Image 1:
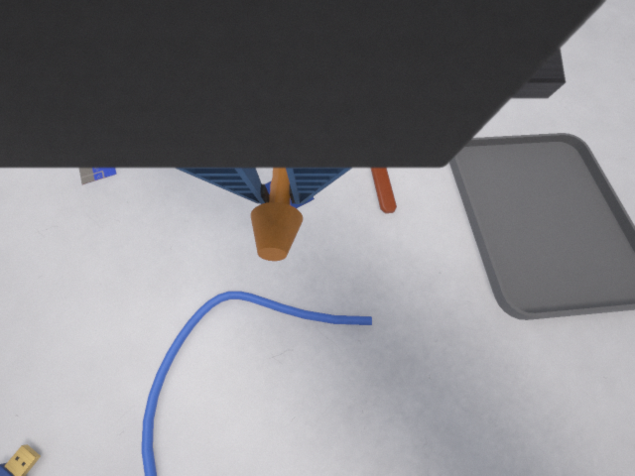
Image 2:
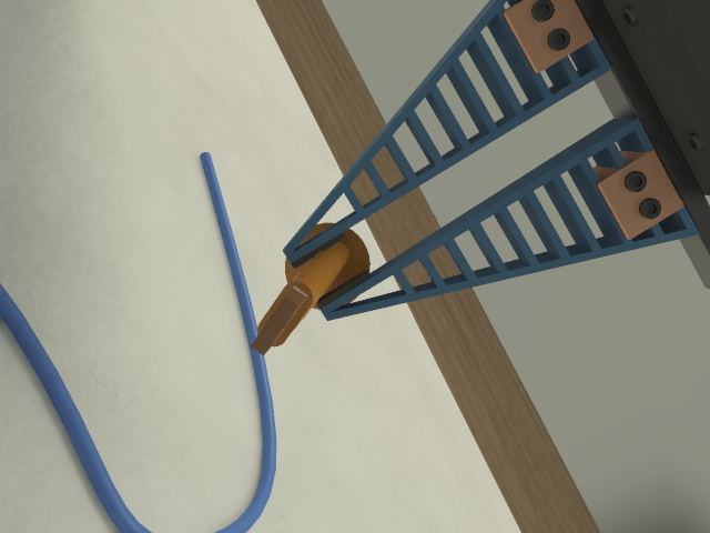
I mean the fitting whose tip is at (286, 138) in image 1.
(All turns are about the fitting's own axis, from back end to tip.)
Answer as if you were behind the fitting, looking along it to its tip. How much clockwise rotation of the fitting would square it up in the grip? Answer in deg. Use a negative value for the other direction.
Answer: -24
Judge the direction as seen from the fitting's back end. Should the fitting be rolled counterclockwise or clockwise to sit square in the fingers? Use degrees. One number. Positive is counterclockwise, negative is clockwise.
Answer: 24
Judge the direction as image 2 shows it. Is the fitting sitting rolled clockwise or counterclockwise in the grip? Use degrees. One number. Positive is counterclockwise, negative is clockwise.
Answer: 24
